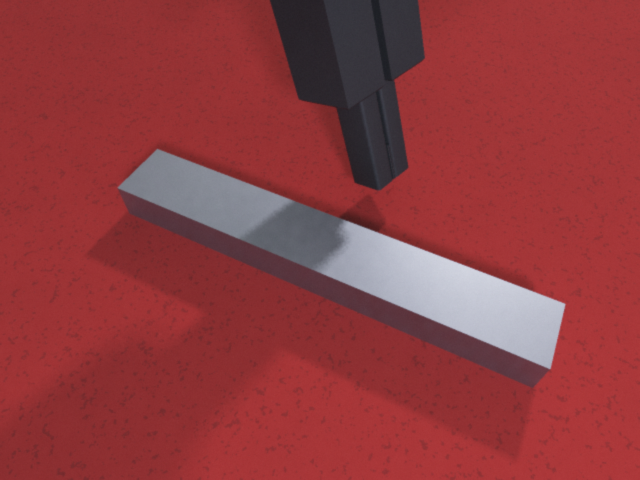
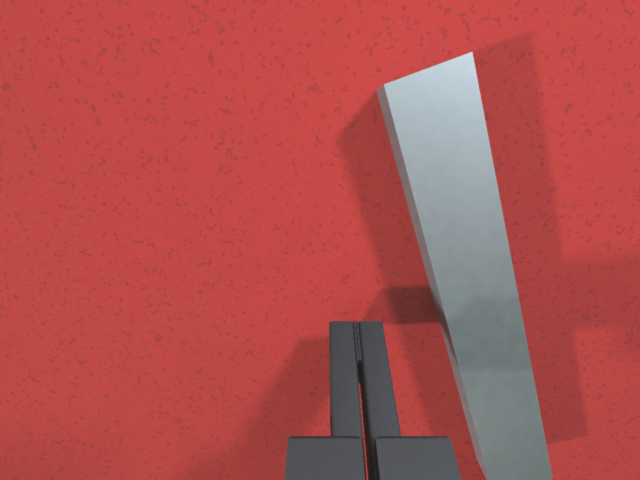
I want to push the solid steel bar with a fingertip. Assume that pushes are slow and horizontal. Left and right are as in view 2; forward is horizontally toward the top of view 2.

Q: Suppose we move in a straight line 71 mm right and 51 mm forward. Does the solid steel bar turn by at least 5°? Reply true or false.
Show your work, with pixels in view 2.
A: The push goes from (355, 333) to (577, 198).
In view 2, it goes mostly right.
The center of mass is at (475, 307). Projected to the push's height, it's at (478, 311).
The push's line passes above the center of mass.
Pushing right, above the center of mass, turns it clockwise.
Answer: true
